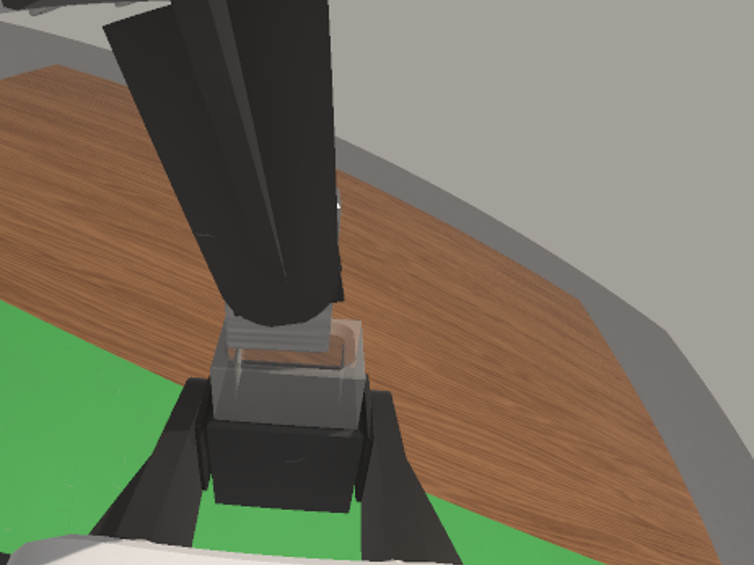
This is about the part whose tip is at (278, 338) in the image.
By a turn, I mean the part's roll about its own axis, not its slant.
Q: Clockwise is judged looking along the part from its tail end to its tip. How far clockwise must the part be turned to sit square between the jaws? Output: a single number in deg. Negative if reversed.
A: 0
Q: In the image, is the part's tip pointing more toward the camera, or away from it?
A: away
